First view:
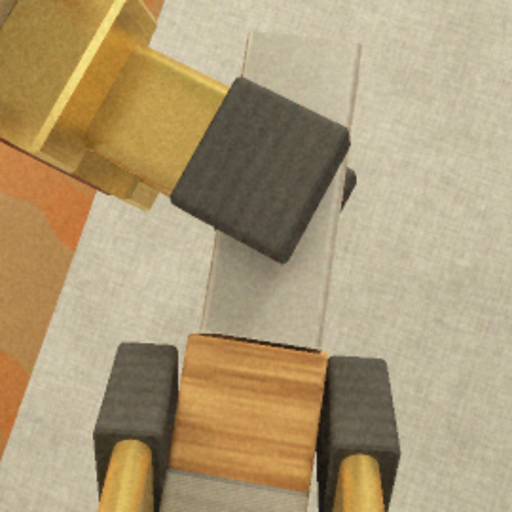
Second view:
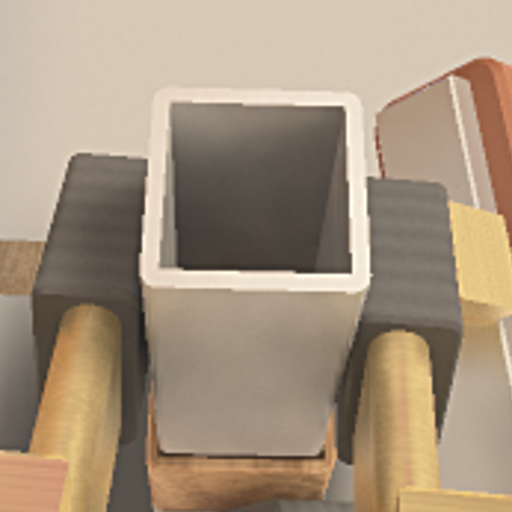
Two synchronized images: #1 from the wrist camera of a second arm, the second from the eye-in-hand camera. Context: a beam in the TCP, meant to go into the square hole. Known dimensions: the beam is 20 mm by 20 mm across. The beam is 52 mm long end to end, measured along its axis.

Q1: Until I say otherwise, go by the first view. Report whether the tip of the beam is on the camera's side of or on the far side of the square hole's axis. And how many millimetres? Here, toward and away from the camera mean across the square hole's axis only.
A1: far side, 0.1 mm
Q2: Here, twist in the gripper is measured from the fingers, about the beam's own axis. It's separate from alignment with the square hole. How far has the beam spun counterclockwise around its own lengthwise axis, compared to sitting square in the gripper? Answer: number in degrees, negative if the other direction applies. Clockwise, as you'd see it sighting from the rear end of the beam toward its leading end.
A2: 3.5
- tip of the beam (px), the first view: [264, 337]
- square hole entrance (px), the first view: [263, 342]
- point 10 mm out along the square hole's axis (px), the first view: [271, 286]
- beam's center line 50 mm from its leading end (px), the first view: [304, 66]
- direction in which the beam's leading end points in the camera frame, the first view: [-0.15, 0.98, -0.14]
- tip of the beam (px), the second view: [241, 371]
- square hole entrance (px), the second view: [242, 373]
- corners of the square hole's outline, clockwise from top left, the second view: [166, 293], [321, 297], [325, 461], [156, 457]
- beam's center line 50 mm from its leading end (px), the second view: [256, 192]
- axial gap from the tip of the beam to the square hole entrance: 0.9 mm
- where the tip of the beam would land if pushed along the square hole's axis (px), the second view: [241, 373]
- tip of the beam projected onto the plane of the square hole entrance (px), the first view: [263, 342]
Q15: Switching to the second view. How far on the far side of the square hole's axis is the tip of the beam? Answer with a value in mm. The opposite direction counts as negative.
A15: 0.0
